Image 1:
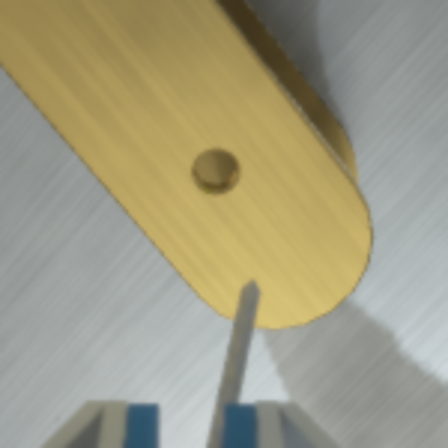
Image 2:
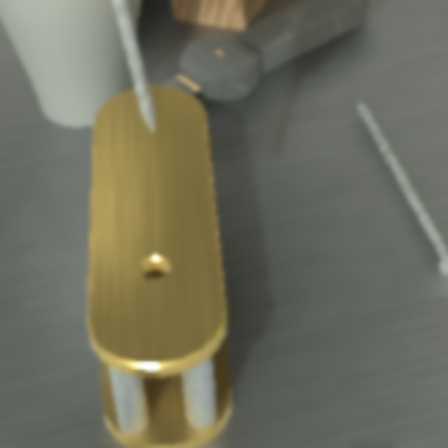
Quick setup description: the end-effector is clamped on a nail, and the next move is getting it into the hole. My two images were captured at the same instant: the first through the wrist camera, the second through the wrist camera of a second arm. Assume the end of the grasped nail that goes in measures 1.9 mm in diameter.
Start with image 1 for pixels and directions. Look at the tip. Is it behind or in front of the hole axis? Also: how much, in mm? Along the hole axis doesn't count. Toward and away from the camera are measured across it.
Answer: Behind, 0.2 mm
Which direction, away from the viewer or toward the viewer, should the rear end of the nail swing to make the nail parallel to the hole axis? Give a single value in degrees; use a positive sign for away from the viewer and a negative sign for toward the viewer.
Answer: -1
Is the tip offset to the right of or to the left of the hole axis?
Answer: Right
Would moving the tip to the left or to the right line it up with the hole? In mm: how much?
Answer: Left, 3.2 mm
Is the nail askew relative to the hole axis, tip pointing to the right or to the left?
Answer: Right
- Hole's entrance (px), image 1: (216, 171)
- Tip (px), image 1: (253, 279)
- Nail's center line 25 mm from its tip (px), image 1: (225, 413)
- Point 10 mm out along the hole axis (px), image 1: (217, 204)
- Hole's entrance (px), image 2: (153, 267)
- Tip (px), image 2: (152, 131)
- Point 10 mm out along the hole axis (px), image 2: (148, 223)
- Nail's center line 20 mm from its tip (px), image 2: (122, 14)
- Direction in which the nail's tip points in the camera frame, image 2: [0.19, 0.78, 0.59]
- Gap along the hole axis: 29.7 mm
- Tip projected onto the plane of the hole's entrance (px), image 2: (169, 274)
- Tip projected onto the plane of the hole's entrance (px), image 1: (244, 171)
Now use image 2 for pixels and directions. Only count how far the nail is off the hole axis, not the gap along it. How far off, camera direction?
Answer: 2.1 mm too close to the camera.
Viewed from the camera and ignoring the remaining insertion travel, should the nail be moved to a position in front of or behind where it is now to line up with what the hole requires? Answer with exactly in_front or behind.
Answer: behind
